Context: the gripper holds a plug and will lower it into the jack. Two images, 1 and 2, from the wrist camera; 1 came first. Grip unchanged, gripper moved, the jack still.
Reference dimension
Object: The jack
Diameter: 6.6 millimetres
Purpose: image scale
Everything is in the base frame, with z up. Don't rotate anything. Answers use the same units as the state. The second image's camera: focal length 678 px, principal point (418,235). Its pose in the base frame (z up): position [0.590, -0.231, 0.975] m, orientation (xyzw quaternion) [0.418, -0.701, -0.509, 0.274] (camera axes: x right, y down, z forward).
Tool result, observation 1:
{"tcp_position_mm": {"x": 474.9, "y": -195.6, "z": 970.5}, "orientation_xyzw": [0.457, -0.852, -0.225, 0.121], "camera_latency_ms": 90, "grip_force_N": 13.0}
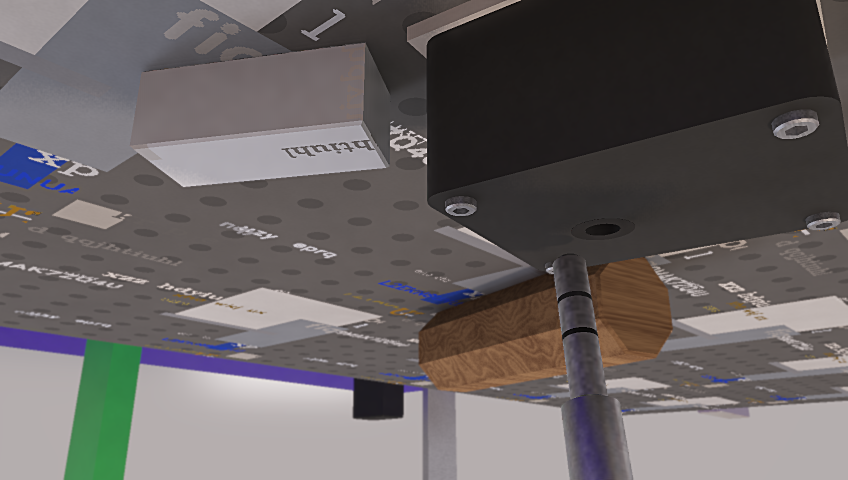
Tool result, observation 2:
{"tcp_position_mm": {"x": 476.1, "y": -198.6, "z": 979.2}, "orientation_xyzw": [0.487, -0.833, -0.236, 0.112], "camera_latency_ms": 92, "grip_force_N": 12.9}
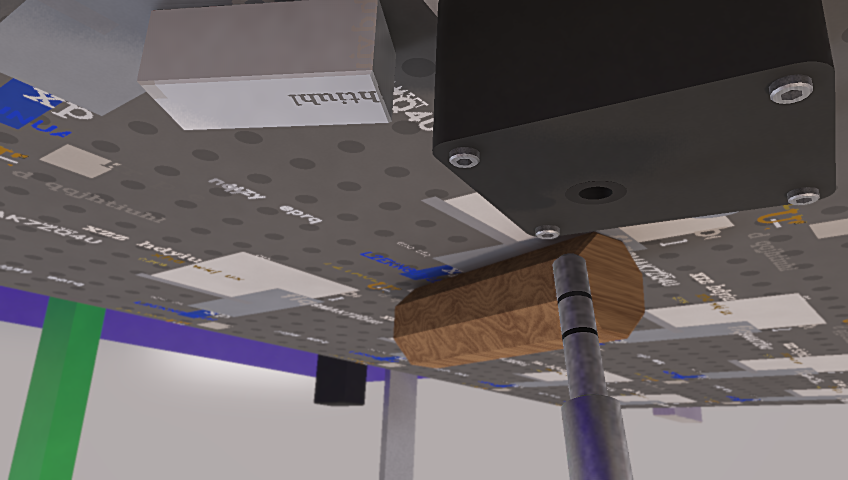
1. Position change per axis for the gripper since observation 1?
{"x": 1.2, "y": -3.0, "z": 8.7}

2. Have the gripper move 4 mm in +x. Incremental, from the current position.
{"x": 4.0, "y": 0.0, "z": 0.0}
